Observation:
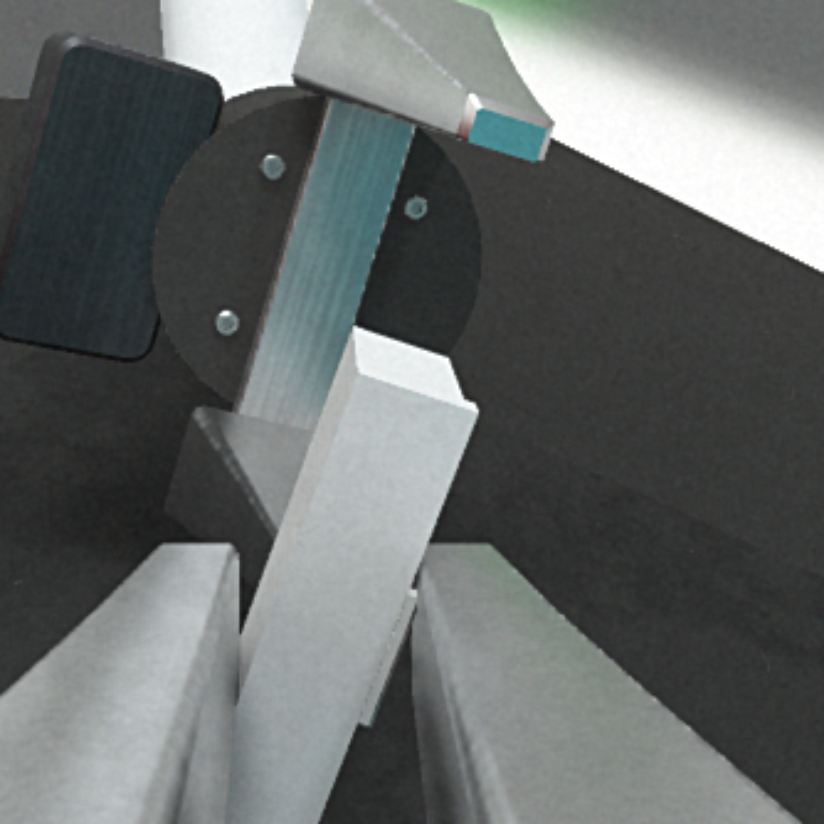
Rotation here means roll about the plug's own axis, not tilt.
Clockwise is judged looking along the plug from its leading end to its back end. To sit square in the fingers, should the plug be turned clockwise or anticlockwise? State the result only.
Clockwise
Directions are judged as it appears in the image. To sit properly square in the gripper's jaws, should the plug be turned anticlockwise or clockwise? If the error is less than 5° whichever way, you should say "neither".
Anticlockwise
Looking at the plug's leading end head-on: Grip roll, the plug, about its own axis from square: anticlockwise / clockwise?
Anticlockwise
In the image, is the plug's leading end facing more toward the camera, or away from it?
Away
